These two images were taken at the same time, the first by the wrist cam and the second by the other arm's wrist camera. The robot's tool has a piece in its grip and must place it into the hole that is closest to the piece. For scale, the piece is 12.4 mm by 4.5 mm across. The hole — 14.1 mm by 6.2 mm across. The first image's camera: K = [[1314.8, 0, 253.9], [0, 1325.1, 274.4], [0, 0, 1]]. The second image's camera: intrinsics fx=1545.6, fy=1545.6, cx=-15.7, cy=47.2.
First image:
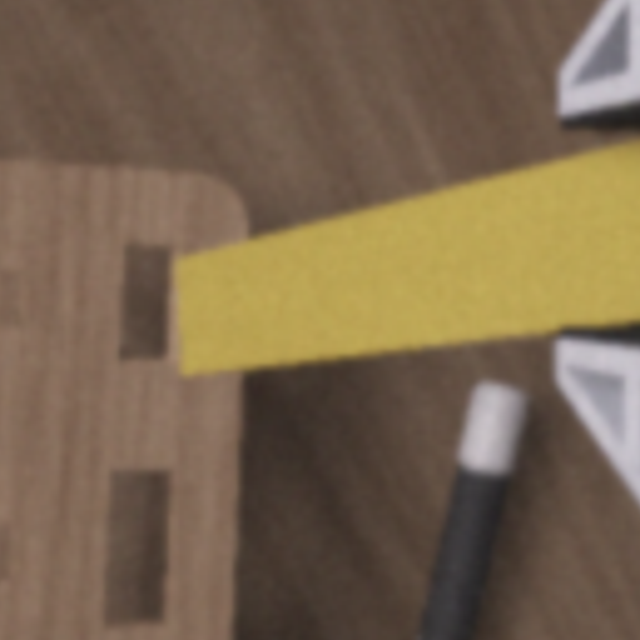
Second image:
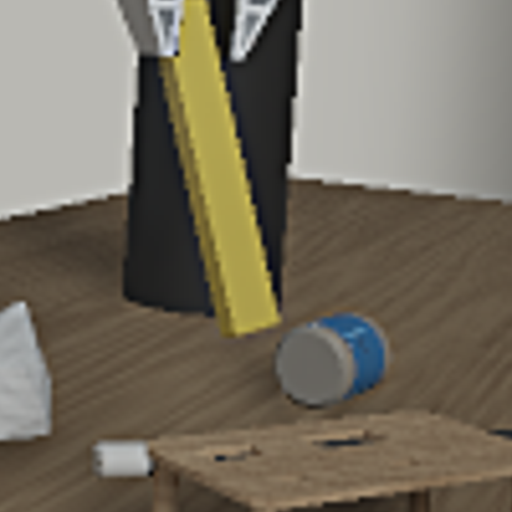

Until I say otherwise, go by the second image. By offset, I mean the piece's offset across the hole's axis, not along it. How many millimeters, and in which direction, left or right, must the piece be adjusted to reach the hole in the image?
1.6 mm, left
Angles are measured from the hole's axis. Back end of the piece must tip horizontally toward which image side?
Right
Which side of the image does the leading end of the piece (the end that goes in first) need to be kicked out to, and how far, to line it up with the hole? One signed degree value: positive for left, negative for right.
17°
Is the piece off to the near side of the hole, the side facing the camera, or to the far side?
near
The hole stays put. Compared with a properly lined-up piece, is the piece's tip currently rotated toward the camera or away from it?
The tip is rotated 6° toward the camera.
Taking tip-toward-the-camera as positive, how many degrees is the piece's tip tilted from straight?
6 degrees
